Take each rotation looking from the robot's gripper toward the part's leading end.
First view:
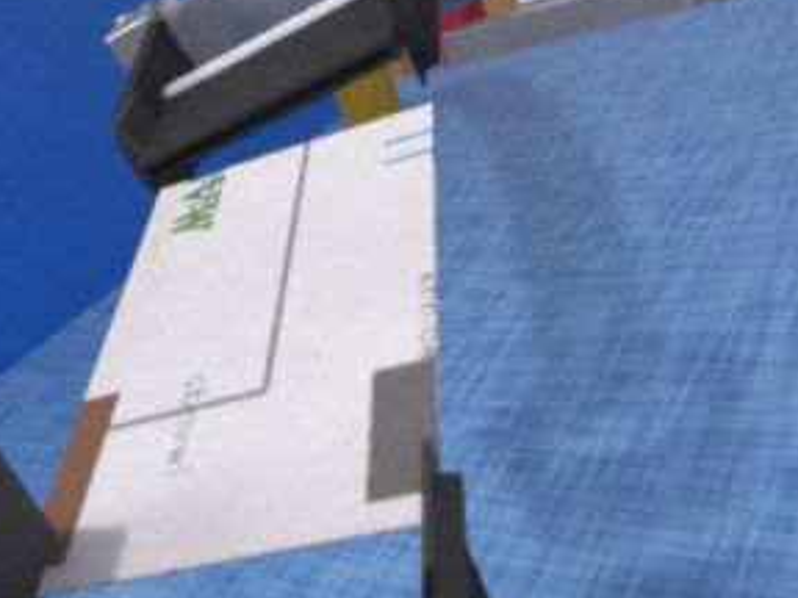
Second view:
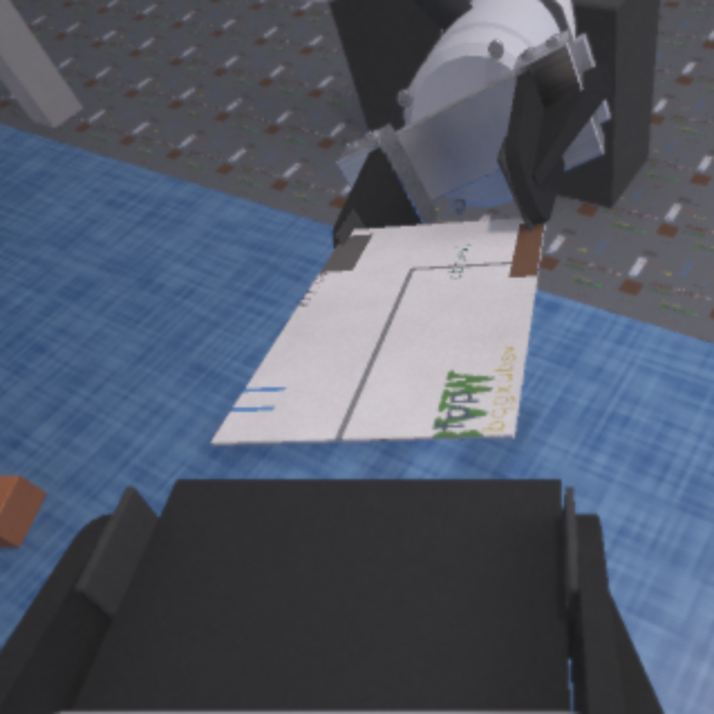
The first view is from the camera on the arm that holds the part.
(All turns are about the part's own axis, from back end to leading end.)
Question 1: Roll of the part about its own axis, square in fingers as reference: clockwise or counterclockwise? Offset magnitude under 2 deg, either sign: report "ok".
counterclockwise

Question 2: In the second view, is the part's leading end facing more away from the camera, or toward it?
toward
